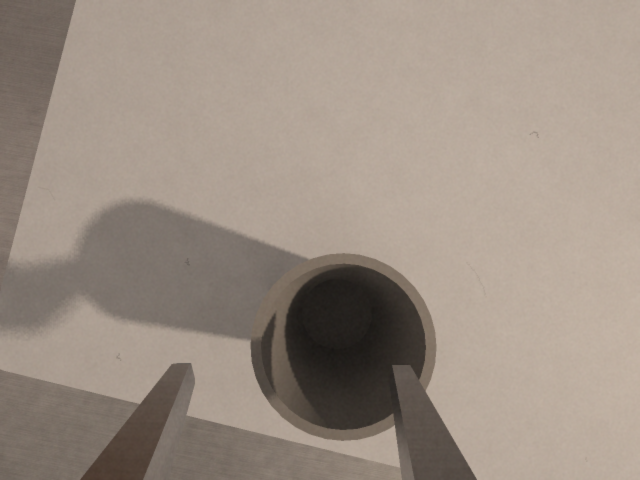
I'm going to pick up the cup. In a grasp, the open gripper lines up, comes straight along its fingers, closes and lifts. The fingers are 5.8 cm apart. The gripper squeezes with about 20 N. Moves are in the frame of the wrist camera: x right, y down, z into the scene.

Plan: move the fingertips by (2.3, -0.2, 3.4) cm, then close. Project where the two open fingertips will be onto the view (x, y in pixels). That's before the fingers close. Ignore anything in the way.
(281, 338) and (436, 338)

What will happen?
A finger hits the cup on the way in.

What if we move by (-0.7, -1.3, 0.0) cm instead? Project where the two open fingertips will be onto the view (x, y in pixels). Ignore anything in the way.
(169, 326) and (366, 327)

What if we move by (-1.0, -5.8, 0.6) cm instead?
(165, 179) and (353, 179)

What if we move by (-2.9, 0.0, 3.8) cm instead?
(148, 340) and (299, 341)
